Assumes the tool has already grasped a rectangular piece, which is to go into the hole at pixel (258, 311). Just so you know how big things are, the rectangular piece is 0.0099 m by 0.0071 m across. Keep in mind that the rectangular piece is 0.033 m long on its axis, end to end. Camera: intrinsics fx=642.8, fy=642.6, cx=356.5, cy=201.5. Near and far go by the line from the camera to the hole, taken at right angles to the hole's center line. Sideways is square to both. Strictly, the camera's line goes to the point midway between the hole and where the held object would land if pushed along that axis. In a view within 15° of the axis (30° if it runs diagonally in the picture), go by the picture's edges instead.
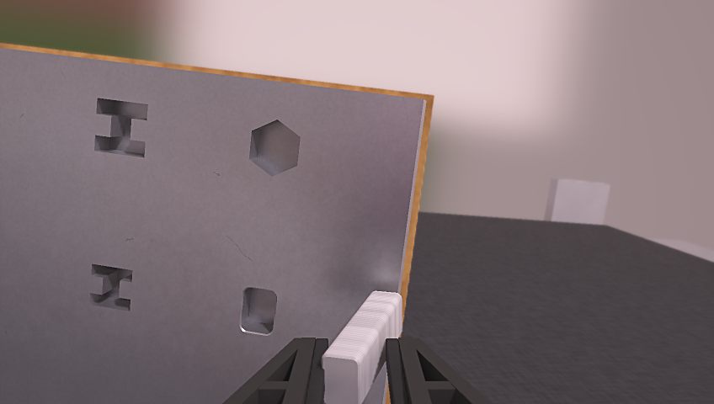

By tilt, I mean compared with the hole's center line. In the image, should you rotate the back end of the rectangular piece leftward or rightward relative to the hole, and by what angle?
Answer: Rightward, 6°
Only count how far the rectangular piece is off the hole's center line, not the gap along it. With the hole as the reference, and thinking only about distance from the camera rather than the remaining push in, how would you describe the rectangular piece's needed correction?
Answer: Further from the camera
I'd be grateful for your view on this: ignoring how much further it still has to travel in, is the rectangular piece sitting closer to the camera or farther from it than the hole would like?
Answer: closer
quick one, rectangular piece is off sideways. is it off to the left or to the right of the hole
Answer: to the right
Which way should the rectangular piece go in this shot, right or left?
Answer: It should go left.
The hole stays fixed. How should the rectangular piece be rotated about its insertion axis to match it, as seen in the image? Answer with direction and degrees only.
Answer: clockwise 7 degrees
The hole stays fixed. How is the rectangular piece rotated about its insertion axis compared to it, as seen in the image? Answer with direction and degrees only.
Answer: counterclockwise 7 degrees
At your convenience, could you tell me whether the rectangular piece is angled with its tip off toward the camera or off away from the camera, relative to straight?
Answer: Toward
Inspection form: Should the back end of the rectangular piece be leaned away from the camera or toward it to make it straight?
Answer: The back end should be leaned 8° toward the camera.
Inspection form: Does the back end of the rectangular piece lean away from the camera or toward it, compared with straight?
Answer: The back end leans 8° away from the camera.
